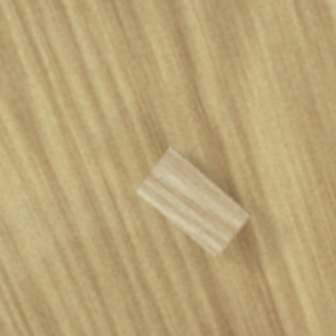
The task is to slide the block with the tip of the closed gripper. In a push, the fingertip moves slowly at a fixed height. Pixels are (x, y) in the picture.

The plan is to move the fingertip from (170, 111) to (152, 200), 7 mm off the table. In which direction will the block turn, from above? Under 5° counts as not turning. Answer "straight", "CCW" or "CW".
CCW
